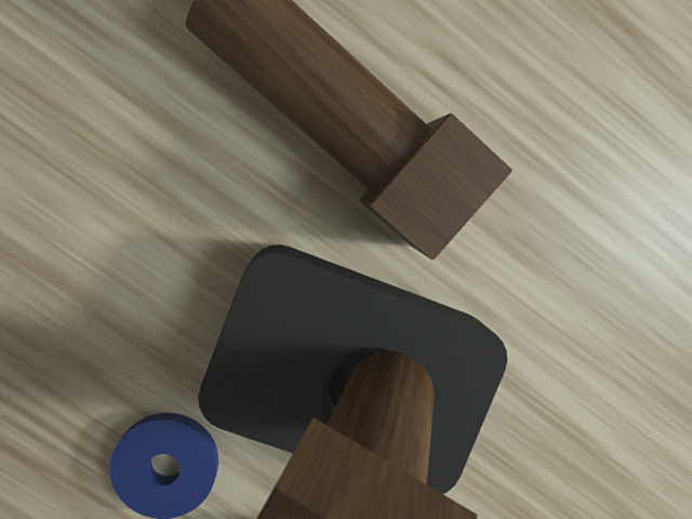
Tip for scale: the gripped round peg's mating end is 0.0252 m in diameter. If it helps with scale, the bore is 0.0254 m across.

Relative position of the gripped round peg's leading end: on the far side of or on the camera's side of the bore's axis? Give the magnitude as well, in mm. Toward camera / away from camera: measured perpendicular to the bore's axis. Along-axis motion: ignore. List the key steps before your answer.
Tip at (390, 392), bore at (370, 396)
Gap along the axis ≈ 3.2 mm
Pushed straight in, it lands at (389, 389)
Its miss has a component of 0.5 px towards the camera
Scale that way ≈ 3.24 px/mm
Offset = 0.5 / 3.24 = 0.2 mm
Final answer: 0.2 mm to the camera's side

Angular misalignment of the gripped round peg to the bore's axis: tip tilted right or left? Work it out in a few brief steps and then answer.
Tip at (390, 392)
50 mm back along its center line: (365, 481)
If it were straight, that would be at (423, 477)
The difference has a component of 56.0 px left
At about 4.79 px/mm, that's 56.0 / 4.79 = 11.7 mm
Its rear end leans asin(11.7 / 50) = 14° that way, so its tip points right
Final answer: right
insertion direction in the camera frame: [-0.07, -0.12, 0.99]
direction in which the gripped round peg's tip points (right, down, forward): [0.17, -0.14, 0.98]
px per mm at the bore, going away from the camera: 3.2
